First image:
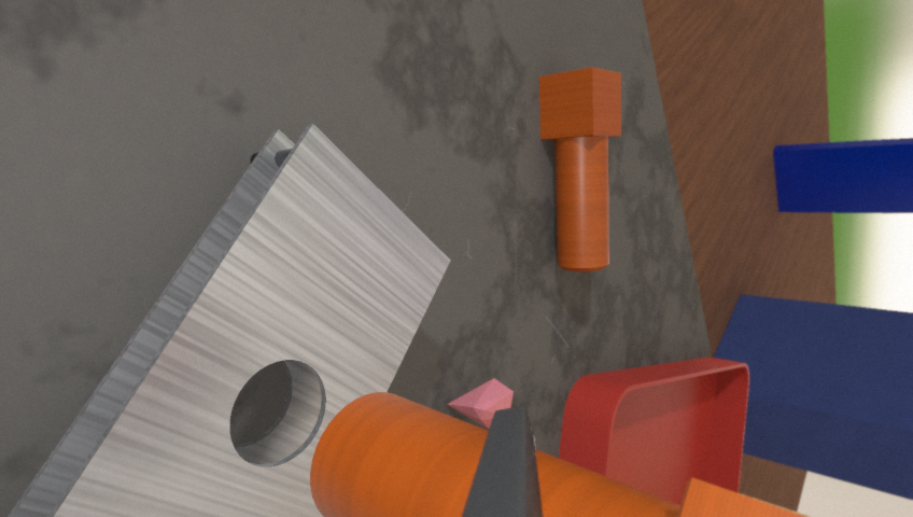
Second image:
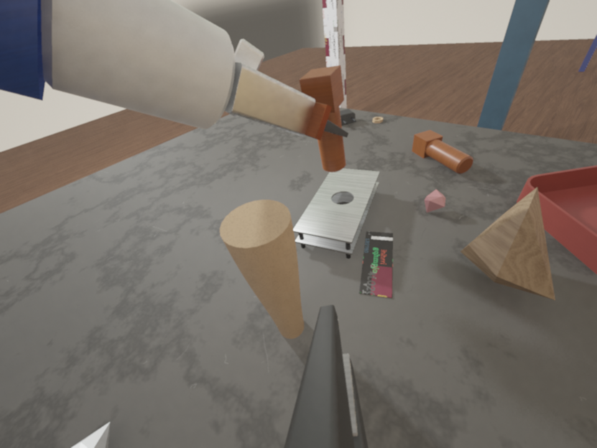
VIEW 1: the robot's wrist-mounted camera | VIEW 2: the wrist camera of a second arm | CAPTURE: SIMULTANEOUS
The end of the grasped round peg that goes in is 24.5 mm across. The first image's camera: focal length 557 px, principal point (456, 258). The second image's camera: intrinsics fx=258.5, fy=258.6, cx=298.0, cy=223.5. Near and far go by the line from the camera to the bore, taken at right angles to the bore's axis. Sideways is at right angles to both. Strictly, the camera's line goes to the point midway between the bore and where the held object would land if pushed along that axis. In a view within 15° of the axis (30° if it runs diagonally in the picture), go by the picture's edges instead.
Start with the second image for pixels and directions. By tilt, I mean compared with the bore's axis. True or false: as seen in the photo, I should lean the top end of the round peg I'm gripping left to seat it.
False
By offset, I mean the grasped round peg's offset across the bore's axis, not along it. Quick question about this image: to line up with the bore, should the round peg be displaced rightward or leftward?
It should be displaced rightward.
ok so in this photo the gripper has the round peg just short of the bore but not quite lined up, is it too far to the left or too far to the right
too far to the left
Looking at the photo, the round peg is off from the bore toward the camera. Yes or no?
No
